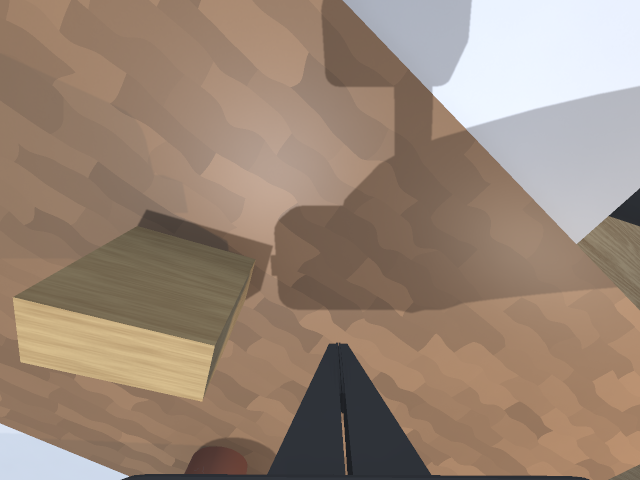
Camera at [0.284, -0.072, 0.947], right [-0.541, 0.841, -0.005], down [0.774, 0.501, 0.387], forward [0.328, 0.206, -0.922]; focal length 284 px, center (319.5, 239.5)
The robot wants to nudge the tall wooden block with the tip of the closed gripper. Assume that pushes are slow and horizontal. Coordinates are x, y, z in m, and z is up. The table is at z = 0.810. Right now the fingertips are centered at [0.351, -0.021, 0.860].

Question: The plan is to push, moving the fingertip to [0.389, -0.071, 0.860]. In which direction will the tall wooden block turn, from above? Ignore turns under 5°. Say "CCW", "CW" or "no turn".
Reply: CW

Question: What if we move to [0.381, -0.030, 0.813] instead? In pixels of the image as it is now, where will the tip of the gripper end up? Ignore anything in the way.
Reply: [291, 316]
